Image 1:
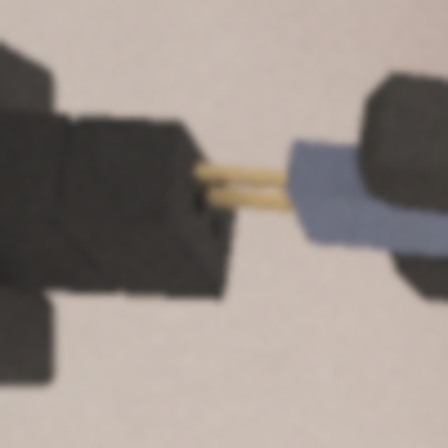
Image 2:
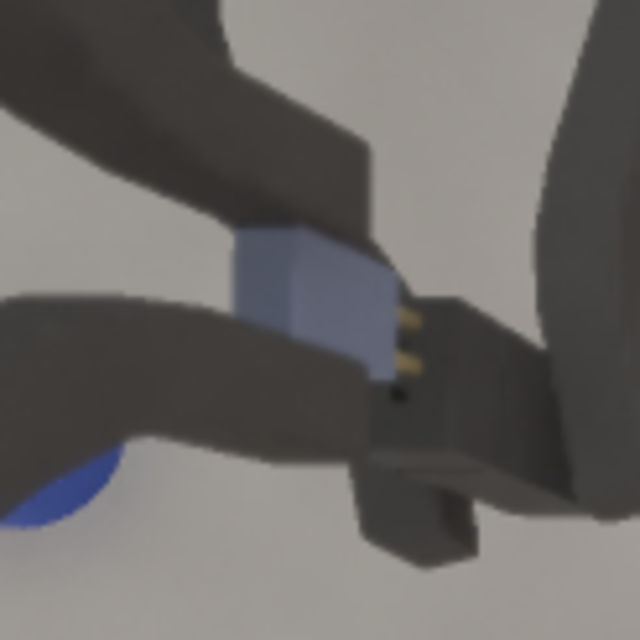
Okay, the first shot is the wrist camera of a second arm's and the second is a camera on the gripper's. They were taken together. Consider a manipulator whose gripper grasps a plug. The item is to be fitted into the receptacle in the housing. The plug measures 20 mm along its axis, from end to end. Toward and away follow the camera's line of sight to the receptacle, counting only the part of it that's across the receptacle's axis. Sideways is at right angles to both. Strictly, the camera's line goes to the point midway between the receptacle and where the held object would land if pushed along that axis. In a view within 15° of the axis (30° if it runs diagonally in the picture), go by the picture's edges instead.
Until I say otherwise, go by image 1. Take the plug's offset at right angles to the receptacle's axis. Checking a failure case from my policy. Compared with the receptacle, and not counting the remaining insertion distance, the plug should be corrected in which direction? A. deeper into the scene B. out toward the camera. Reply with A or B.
A
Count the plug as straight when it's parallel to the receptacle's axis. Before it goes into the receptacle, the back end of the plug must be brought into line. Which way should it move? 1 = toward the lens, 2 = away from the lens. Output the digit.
1
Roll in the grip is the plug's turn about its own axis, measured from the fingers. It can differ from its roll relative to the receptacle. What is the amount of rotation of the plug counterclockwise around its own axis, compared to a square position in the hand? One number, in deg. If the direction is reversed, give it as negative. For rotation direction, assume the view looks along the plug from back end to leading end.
0
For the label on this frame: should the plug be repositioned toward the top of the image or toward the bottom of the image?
Bottom
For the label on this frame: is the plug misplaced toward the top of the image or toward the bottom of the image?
Top
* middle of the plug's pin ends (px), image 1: (205, 184)
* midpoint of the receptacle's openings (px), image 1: (207, 214)
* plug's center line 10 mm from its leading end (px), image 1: (343, 196)
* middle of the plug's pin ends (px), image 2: (415, 345)
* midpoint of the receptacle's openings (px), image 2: (398, 371)
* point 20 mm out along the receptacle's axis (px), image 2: (243, 295)
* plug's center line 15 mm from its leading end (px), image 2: (304, 300)
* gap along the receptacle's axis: 0 mm
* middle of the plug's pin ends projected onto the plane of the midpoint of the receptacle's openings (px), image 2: (417, 346)
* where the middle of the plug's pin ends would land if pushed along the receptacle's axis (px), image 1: (200, 184)
